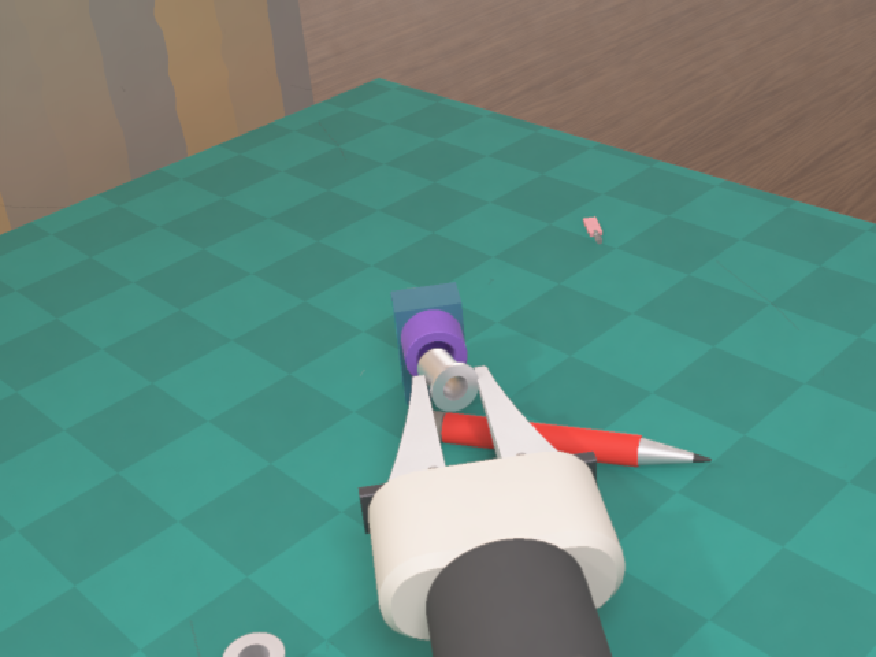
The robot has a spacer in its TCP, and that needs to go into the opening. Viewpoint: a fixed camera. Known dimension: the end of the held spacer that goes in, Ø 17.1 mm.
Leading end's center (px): [434, 365]
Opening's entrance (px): [436, 358]
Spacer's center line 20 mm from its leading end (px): [452, 384]
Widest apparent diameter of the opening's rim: 38 px
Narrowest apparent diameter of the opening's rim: 31 px
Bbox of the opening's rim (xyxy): [418, 342, 455, 374]
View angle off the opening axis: 34°
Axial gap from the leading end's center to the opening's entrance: 19.7 mm
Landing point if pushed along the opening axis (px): [429, 342]
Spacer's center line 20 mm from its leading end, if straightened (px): [440, 390]
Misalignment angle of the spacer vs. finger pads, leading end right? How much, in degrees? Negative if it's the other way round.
-16
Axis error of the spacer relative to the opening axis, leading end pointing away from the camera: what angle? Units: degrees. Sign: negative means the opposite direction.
3
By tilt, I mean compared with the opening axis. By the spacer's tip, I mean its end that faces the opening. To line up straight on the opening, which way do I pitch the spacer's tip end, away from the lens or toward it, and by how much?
Toward the lens, 3°
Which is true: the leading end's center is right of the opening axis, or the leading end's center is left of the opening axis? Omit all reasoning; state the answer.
Left
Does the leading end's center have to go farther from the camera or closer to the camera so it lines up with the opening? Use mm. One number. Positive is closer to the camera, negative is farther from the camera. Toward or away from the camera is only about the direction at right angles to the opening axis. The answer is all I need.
-9.7
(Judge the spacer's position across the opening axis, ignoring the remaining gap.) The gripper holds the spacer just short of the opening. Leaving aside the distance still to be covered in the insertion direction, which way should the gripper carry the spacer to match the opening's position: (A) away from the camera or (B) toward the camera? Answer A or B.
A
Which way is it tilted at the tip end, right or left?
left
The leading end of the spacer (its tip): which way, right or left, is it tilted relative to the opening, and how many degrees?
Left, 17°
